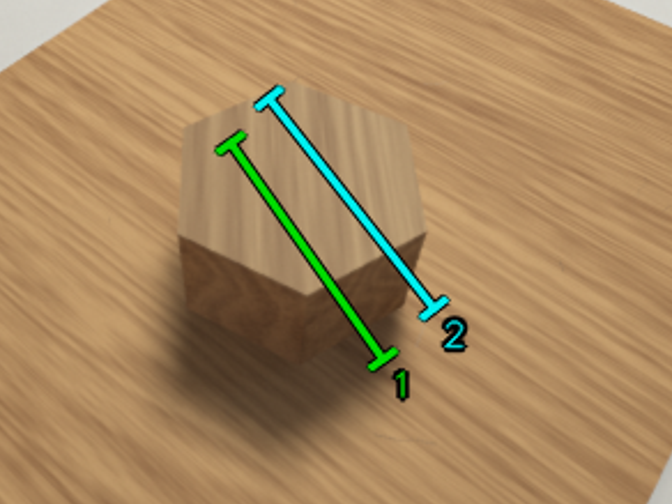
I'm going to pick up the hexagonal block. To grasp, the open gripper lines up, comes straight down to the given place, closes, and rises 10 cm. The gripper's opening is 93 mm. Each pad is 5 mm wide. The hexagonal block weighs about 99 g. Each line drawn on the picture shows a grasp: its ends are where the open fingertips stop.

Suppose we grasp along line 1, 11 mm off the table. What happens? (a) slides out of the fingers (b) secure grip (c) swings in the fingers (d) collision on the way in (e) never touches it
b
